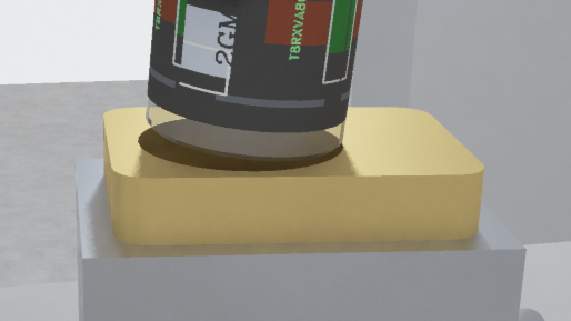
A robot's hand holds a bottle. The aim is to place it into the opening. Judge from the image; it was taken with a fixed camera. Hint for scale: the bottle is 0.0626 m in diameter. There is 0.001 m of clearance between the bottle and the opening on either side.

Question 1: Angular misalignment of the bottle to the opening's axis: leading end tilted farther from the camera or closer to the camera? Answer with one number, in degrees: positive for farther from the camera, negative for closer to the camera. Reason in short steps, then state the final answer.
If it were straight, the bottle would be seen about 75° from end-on
It's seen about 74° from end-on
Its tail end leans 75 - 74 = 1° closer to the camera, so its leading end points farther from the camera
Answer: 1
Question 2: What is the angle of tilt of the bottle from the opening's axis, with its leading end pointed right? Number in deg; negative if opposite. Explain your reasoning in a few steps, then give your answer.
Leading end at (244, 131)
30 mm back along its center line: (254, 37)
If it were straight, that would be at (246, 36)
The difference has a component of 8.0 px right
At about 3.27 px/mm, that's 8.0 / 3.27 = 2.4 mm
Its tail end leans asin(2.4 / 30) = 5° that way, so its leading end points left
Answer: -5
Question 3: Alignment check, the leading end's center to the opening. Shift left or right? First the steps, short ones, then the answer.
Leading end at (244, 131), opening at (241, 141)
Gap along the axis ≈ 2.6 mm
Pushed straight in, it lands at (244, 139)
Its miss has a component of 3.0 px right
Scale that way ≈ 3.18 px/mm
Offset = 3.0 / 3.18 = 0.9 mm
Answer: left
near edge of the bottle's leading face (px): (243, 159)
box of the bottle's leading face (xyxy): [151, 105, 335, 161]
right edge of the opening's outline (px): (342, 144)
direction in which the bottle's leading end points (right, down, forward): [-0.13, 0.91, 0.40]
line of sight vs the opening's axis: 75°
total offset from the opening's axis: 2.6 mm
